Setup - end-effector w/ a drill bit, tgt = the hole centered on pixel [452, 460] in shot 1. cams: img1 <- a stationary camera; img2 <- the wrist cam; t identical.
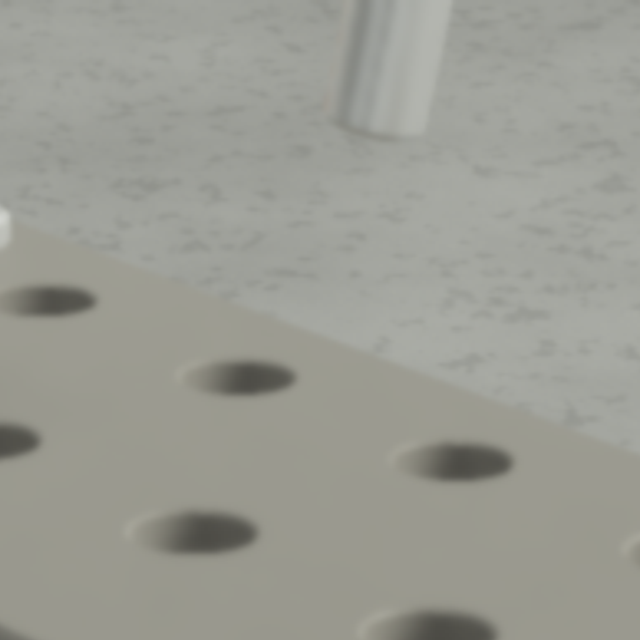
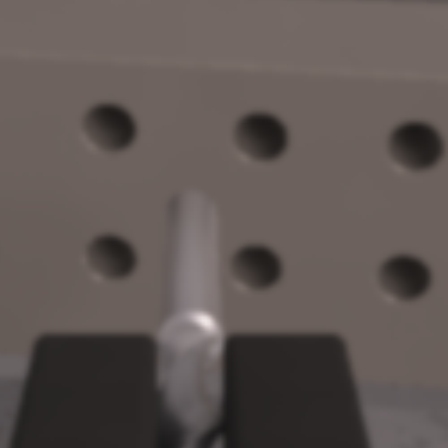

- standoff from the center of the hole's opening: 17 mm
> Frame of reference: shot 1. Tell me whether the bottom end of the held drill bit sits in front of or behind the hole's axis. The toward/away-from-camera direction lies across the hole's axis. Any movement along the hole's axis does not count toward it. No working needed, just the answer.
behind
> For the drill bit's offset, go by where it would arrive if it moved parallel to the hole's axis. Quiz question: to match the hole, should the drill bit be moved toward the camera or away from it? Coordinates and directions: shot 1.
Toward it
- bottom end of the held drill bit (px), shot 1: (371, 129)
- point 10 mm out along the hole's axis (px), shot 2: (254, 181)
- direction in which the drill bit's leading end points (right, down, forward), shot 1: [-0.23, 0.91, 0.35]
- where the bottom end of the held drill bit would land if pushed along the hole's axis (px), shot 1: (366, 430)
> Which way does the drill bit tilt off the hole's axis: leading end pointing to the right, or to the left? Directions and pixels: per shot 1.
left
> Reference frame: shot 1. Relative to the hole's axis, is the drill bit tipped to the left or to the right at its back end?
right
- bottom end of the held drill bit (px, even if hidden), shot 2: (189, 213)
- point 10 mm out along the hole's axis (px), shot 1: (456, 279)
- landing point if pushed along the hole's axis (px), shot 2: (205, 138)
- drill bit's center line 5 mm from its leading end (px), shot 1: (391, 37)
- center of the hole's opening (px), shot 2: (260, 138)
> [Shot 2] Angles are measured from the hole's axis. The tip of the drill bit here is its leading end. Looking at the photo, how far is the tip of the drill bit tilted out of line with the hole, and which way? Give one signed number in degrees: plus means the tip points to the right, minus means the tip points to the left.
-5°
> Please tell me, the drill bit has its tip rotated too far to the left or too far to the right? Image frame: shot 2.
Too far to the left.
